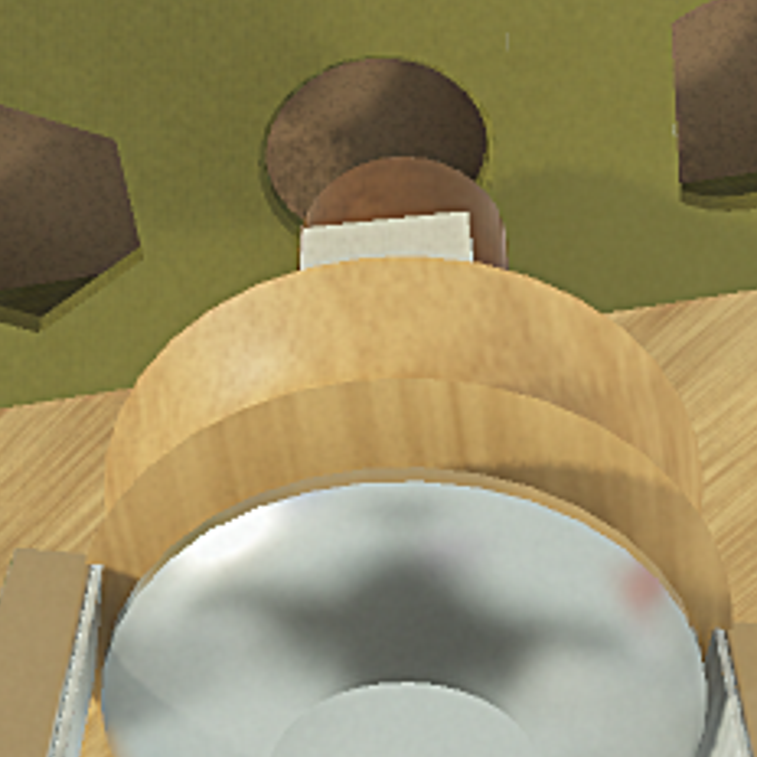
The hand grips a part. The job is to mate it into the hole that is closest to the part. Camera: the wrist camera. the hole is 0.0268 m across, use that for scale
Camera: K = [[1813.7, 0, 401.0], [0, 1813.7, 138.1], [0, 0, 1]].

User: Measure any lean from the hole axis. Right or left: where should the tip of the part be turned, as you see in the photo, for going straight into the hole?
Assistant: left
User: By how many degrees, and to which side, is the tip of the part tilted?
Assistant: 5° to the right
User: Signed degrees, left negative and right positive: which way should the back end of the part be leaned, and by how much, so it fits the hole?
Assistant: +5°
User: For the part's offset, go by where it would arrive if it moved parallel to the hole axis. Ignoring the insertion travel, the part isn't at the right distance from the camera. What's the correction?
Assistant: Bring it closer to the camera.
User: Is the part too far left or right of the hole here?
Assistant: right
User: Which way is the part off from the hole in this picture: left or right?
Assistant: right
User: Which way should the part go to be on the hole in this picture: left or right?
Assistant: left
